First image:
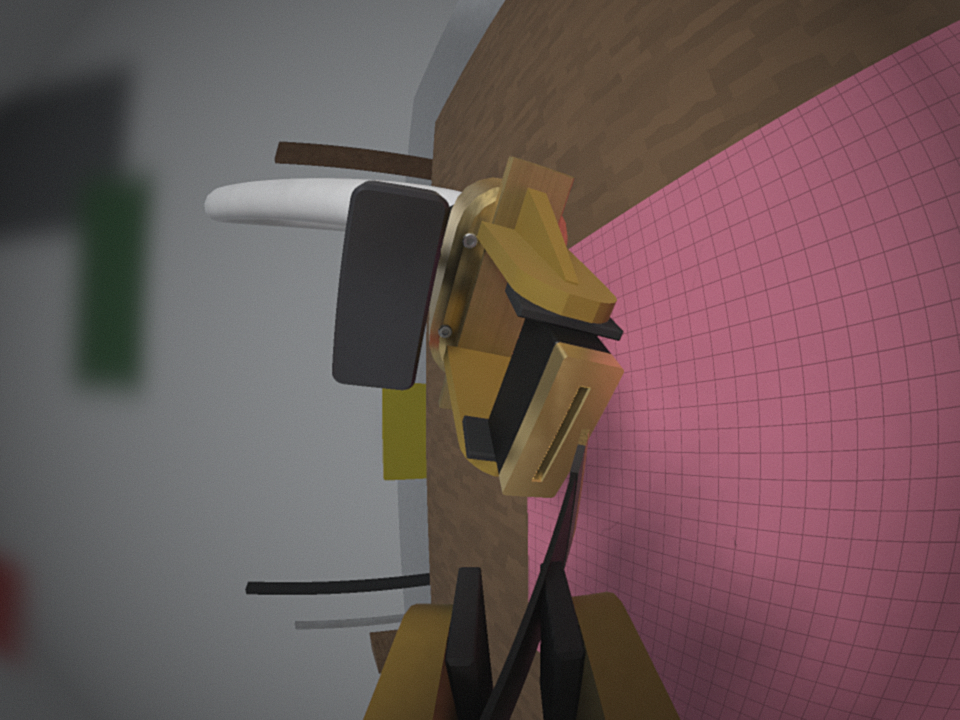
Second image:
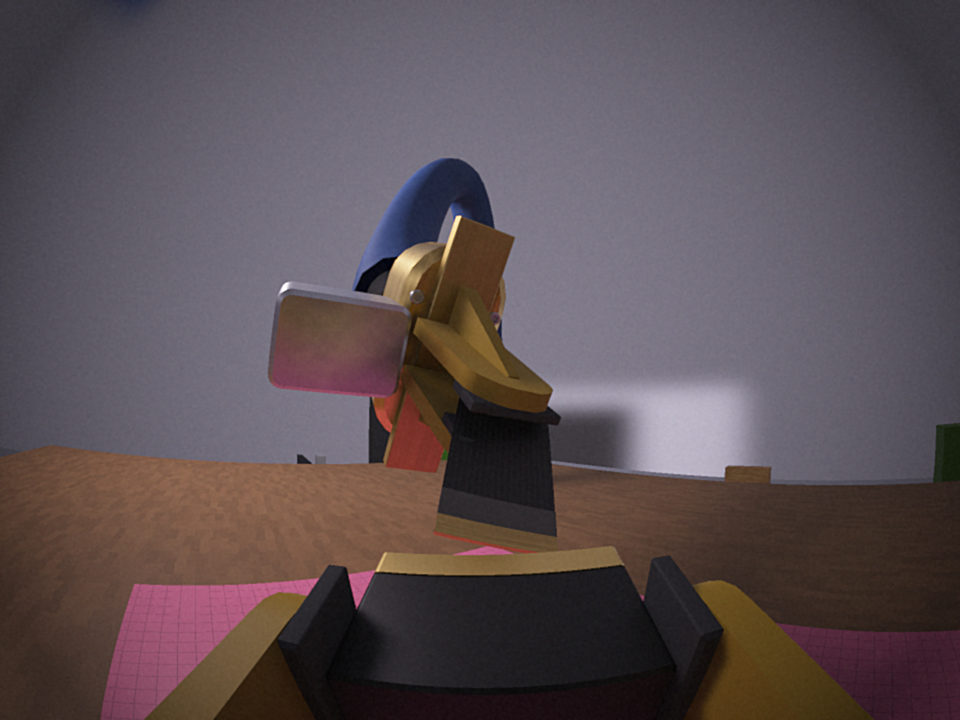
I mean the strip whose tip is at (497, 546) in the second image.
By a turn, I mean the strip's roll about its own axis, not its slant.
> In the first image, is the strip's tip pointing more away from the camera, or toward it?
Away

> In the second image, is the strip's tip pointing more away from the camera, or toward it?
Toward

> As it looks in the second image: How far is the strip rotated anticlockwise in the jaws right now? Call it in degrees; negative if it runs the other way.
1.5
